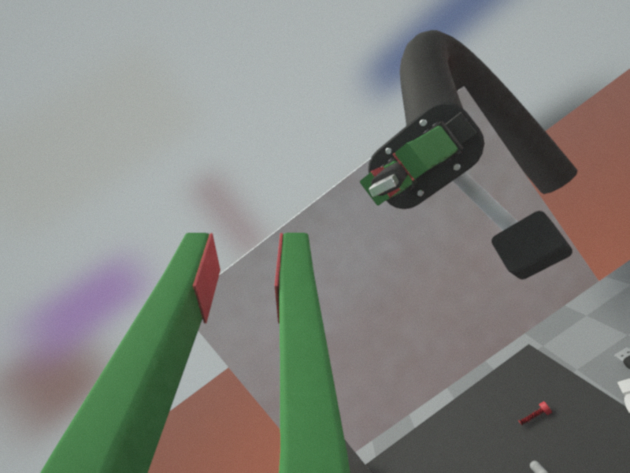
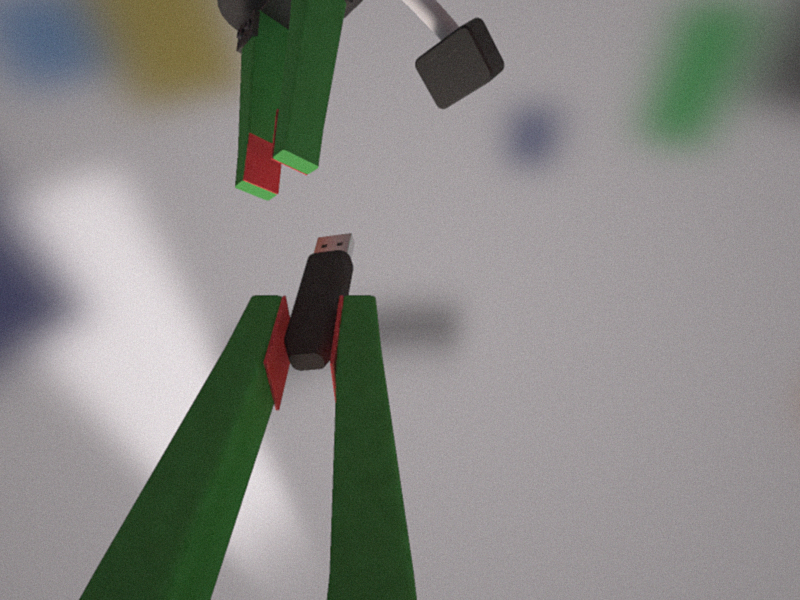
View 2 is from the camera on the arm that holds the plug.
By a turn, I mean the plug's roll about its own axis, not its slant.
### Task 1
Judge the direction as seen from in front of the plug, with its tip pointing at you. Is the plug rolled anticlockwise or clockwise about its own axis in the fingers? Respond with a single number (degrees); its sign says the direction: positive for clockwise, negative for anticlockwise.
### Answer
+11
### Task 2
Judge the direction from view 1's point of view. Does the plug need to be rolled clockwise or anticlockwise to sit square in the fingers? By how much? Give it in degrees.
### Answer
Anticlockwise, 11°
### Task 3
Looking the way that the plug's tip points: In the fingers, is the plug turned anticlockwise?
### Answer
Yes
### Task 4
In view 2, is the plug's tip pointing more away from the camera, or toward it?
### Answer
Away
